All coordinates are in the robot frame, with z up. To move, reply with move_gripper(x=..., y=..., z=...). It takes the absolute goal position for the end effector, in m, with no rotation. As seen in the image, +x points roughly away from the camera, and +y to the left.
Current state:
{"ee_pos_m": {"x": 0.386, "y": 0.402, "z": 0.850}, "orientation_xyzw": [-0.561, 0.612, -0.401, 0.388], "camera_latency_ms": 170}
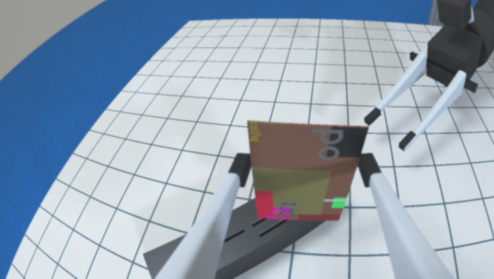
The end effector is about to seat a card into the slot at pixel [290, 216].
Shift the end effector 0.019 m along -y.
move_gripper(x=0.386, y=0.383, z=0.850)
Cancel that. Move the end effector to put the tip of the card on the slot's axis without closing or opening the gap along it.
move_gripper(x=0.399, y=0.409, z=0.850)
